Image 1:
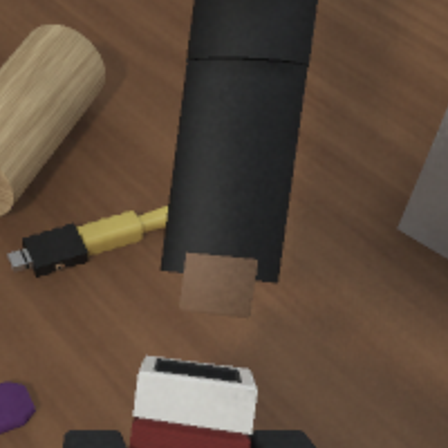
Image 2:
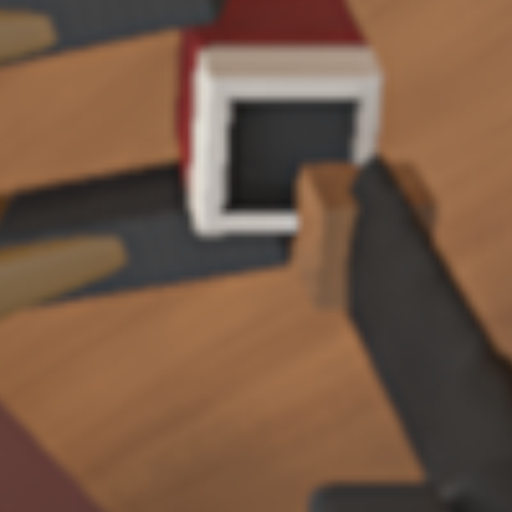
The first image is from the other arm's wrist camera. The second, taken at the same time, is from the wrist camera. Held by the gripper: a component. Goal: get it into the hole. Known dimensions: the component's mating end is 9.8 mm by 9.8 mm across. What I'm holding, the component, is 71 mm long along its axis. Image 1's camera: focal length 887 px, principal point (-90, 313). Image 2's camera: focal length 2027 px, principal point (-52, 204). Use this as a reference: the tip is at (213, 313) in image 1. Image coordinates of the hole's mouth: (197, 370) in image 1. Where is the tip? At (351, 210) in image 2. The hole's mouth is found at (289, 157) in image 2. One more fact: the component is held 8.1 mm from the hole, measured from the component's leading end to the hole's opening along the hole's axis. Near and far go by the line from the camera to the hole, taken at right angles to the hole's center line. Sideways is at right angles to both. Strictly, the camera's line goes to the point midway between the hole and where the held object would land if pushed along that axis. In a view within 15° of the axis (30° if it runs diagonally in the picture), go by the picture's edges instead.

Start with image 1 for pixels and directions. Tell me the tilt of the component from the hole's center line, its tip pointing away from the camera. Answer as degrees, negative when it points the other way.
-4
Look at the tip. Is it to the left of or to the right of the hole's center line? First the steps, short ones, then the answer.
Tip at (213, 313), hole at (197, 370)
Gap along the axis ≈ 8.1 mm
Pushed straight in, it lands at (206, 366)
Its miss has a component of 8.4 px to the right
Scale that way ≈ 7.07 px/mm
Offset = 8.4 / 7.07 = 1.2 mm
So: Right
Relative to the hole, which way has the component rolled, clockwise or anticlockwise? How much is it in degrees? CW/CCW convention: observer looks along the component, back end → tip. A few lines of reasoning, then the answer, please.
Across its tip, its midline runs from (180, 309) to (246, 317)
Matched to the hole, that would run from (180, 309) to (246, 317)
So it's rolled about 0°
So: 0 degrees
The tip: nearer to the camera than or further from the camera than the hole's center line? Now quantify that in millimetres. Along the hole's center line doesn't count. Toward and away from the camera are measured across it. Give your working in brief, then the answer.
Image 1: tip at (213, 313), hole at (197, 370)
Image 2: tip at (351, 210), hole at (289, 157)
Let g be the gap along the axis, d the offset away from image 1's camera, and s the offset to the right in image 1
s ≈ 1.2 mm
In image 1 it looks 8.7 mm out along the axis: 0.99 g + 0.16 d = 8.7
In image 2 it looks 3.5 mm across the axis (right is positive): 0.92 d - 0.38 s = 3.5
Solving: g = 8.1 mm, d = 4.3 mm
So: Further, 4.3 mm
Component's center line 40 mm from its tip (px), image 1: (249, 43)
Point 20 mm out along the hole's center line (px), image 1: (215, 234)
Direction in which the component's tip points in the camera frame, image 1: [-0.11, 0.99, 0.07]
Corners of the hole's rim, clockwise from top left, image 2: (232, 102), (356, 101), (345, 210), (225, 211)
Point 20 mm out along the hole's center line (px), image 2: (327, 264)
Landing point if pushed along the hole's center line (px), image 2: (335, 169)
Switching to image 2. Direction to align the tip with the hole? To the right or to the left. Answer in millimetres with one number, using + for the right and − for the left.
-3.5
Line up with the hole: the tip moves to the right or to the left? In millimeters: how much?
Left, 3.5 mm
